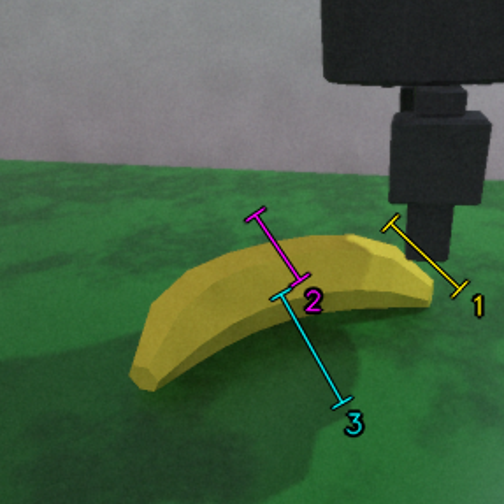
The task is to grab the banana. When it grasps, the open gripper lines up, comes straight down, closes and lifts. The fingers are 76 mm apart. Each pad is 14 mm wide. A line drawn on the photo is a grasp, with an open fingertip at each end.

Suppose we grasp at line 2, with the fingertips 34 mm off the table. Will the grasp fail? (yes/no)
yes
